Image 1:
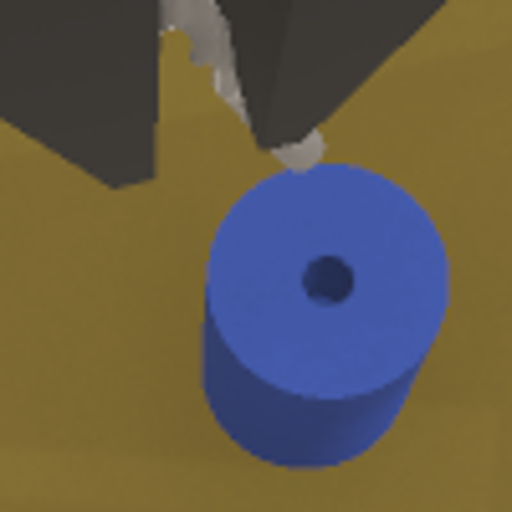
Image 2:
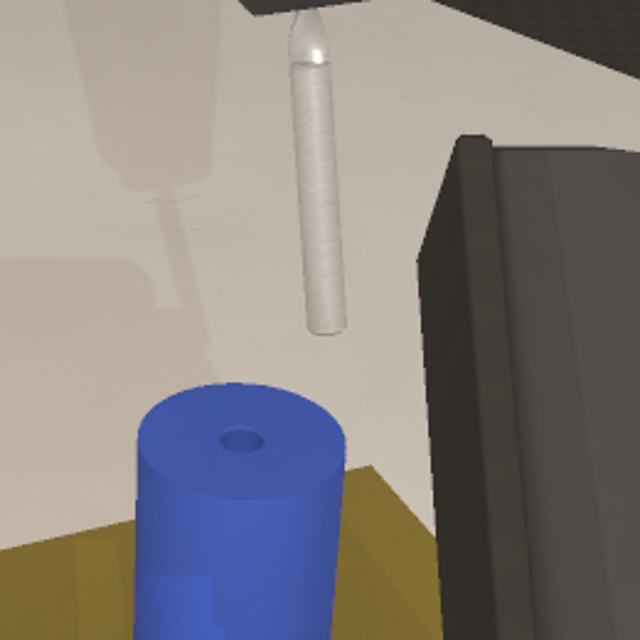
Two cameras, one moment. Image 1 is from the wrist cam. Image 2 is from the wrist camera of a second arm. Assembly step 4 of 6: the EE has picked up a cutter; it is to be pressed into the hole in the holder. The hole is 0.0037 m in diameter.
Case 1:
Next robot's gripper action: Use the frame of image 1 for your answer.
Swing the cutter's back end 13° right and 4° up in the image, pivoting on its bottom. Shift the cutter 2 mm right and 7 mm down in the image. Then push it straight in.
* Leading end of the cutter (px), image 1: [301, 148]
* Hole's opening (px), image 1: [327, 279]
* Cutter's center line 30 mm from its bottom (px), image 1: [215, 47]
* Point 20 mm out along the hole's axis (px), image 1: [346, 209]
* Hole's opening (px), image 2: [241, 439]
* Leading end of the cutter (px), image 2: [327, 330]
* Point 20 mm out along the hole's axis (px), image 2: [252, 235]
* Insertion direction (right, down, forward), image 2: [-0.01, 0.86, 0.50]
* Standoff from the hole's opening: 9 mm
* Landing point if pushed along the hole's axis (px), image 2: [320, 418]
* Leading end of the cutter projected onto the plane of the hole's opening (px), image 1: [295, 183]
